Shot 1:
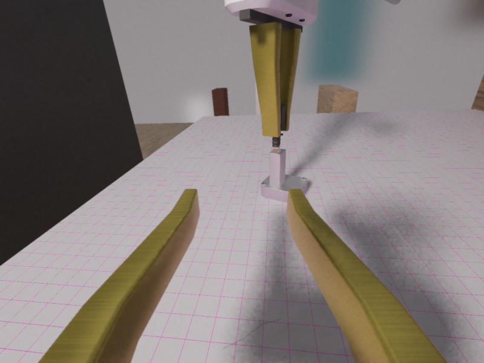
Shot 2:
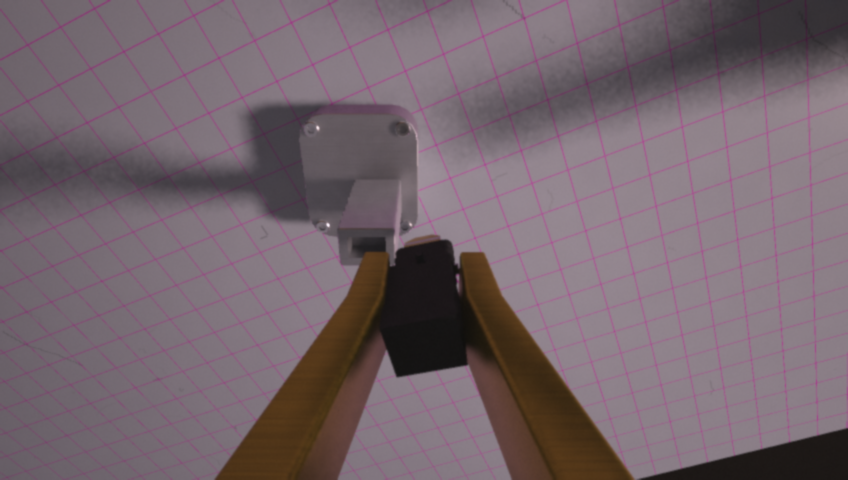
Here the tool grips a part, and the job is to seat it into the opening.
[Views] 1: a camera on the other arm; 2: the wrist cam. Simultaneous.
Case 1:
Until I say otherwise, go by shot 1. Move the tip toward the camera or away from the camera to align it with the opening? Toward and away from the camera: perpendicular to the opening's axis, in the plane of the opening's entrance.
away
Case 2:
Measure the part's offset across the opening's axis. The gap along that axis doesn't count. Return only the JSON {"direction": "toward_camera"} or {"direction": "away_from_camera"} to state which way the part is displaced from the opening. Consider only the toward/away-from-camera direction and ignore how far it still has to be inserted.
{"direction": "toward_camera"}
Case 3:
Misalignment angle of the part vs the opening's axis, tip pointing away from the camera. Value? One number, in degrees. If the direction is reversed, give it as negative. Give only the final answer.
0
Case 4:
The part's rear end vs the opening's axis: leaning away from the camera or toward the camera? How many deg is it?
0 deg
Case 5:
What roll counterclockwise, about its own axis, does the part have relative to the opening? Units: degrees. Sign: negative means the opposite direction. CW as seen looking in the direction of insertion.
13
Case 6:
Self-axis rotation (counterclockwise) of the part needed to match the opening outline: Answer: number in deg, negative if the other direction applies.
-13
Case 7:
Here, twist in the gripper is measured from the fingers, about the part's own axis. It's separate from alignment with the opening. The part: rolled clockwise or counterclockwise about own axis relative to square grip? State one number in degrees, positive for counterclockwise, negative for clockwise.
13
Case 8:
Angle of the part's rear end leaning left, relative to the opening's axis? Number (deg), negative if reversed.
0
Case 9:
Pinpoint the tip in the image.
(276, 151)
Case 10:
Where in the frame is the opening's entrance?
(277, 150)
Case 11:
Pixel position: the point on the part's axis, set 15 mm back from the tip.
(276, 138)
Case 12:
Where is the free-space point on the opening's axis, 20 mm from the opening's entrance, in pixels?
(278, 134)
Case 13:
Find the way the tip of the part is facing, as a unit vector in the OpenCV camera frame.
[0.05, 0.89, 0.45]
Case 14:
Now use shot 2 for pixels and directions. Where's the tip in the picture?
(424, 240)
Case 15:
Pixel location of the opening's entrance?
(367, 247)
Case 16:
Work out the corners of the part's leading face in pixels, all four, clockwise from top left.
(415, 237), (431, 234), (434, 242), (417, 246)
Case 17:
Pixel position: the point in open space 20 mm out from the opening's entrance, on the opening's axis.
(359, 281)
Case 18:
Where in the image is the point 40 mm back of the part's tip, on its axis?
(424, 322)
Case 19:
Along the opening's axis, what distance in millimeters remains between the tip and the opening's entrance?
5.6 mm
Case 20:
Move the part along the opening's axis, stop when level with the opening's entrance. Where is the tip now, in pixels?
(424, 231)
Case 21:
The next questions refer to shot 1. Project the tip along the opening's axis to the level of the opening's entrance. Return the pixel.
(276, 156)
